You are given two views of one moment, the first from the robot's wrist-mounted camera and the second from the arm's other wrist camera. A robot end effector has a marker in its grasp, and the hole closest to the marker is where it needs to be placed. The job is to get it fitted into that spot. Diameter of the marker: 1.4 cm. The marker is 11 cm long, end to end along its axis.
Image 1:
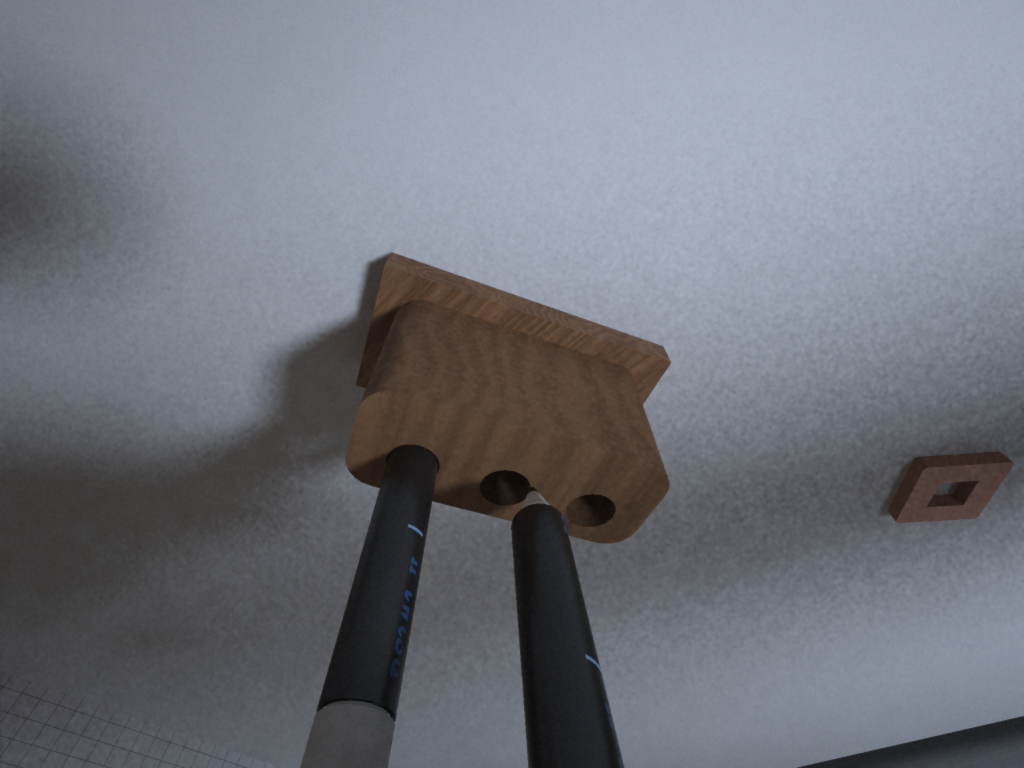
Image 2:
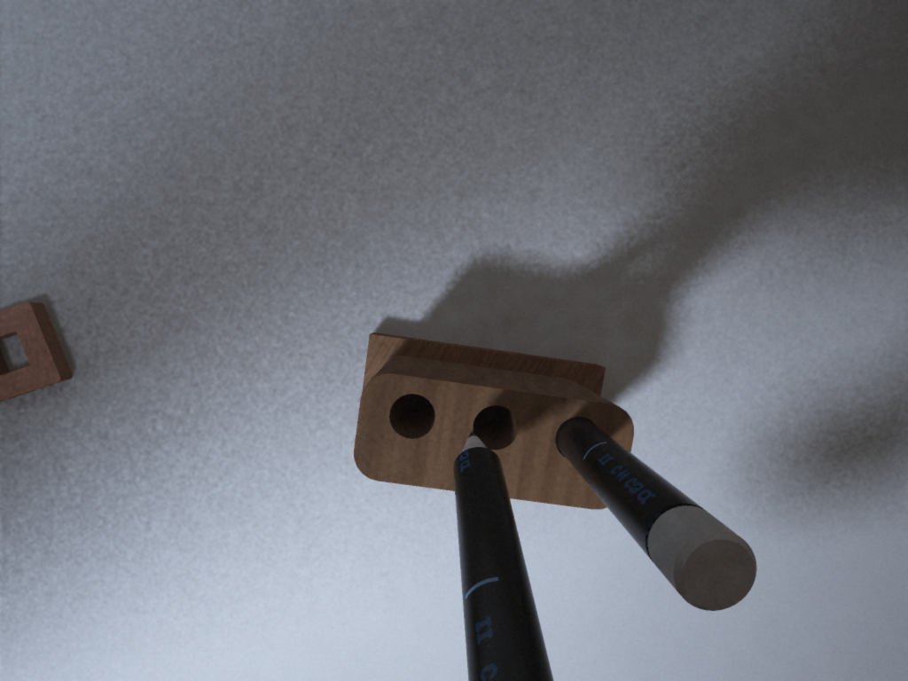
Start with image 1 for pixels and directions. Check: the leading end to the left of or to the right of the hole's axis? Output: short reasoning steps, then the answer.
Leading end at (532, 488), hole at (505, 488)
Gap along the axis ≈ 0.3 mm
Pushed straight in, it lands at (532, 488)
Its miss has a component of 27.3 px to the right
Scale that way ≈ 3.45 px/mm
Offset = 27.3 / 3.45 = 7.9 mm
So: right
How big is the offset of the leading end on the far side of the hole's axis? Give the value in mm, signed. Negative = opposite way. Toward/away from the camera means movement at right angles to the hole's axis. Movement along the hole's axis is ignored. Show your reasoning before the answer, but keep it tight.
Image 1: leading end at (532, 488), hole at (505, 488)
Image 2: leading end at (472, 433), hole at (495, 427)
Let g be the gap along the axis, d the offset away from image 1's camera, and s the offset to the right in image 1
s ≈ 7.9 mm
In image 1 it looks 0.0 mm out along the axis: 0.74 g + 0.68 d - 0.02 s = 0.0
In image 2 it looks -1.3 mm out along the axis: 0.29 g - 0.94 d - 0.18 s = -1.3
Solving: g = 0.3 mm, d = 0.0 mm
So: 0.0
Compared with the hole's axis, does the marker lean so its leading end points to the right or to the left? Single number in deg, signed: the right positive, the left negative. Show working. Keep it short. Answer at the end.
Leading end at (532, 488)
50 mm back along its center line: (553, 627)
If it were straight, that would be at (540, 669)
The difference has a component of 12.4 px to the right
At about 4.97 px/mm, that's 12.4 / 4.97 = 2.5 mm
Its back end leans asin(2.5 / 50) = 3° that way, so its leading end points to the left
So: -3
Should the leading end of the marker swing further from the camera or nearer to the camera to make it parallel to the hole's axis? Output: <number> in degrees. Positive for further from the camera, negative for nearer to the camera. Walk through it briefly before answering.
If it were straight, the marker would be seen about 47° from end-on
It's seen about 32° from end-on
Its back end leans 47 - 32 = 15° nearer to the camera, so its leading end points further from the camera
So: -15
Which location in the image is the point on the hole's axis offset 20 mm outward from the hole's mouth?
(504, 546)
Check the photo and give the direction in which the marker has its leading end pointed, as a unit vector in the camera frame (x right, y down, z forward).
[-0.03, -0.35, 0.94]
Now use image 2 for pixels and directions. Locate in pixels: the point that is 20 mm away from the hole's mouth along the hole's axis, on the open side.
(504, 447)
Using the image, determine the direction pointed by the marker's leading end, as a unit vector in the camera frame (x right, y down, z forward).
[-0.03, -0.35, 0.94]
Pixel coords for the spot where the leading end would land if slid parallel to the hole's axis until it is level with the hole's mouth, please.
(472, 433)
